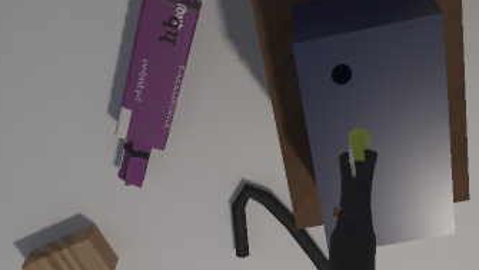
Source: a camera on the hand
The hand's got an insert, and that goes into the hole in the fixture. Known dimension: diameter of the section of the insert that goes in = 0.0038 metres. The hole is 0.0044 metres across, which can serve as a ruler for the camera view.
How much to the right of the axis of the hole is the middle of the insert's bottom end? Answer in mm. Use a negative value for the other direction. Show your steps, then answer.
Tip at (359, 135), hole at (341, 74)
Gap along the axis ≈ 33.1 mm
Pushed straight in, it lands at (347, 77)
Its miss has a component of 5.6 px to the right
Scale that way ≈ 4.59 px/mm
Offset = 5.6 / 4.59 = 1.2 mm
So: 1.2
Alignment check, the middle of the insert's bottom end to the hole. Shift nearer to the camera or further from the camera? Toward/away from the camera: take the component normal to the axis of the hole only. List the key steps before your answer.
Tip at (359, 135), hole at (341, 74)
Gap along the axis ≈ 33.1 mm
Pushed straight in, it lands at (347, 77)
Its miss has a component of 4.5 px further from the camera
Scale that way ≈ 4.53 px/mm
Offset = 4.5 / 4.53 = 1.0 mm
So: Nearer
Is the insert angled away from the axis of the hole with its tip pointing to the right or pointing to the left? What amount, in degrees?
Right, 10°
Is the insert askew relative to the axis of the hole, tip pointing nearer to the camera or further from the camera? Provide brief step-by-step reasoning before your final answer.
If it were straight, the insert would be seen about 23° from end-on
It's seen about 41° from end-on
Its rear end leans 41 - 23 = 18° further from the camera, so its tip points nearer to the camera
So: Nearer
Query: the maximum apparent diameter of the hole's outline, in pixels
20 px
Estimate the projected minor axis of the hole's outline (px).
19 px
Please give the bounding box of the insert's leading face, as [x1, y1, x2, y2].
[349, 127, 369, 143]
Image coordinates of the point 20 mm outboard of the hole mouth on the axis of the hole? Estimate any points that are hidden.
(347, 107)
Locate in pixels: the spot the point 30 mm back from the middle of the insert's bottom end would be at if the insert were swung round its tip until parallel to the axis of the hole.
(374, 210)
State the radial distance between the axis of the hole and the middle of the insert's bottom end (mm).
1.6 mm
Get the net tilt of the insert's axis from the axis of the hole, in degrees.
20°
